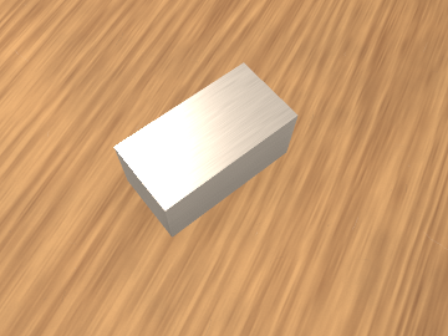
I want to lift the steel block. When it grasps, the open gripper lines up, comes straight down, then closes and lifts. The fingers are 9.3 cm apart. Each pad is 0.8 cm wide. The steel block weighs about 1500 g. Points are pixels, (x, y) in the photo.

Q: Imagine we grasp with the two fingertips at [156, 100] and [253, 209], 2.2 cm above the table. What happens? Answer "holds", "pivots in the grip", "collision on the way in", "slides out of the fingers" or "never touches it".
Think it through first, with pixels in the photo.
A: Way in: clear.
The fingers overlap it by 2.2 cm from their tips.
Width at the pads: 4.6 cm
Once gripped, the pads press on it head-on.
Weight: about 1500 g
Center of mass: [207, 149], 0.3 cm horizontally from the middle of where it's gripped
The pads can hold that.
Answer: holds
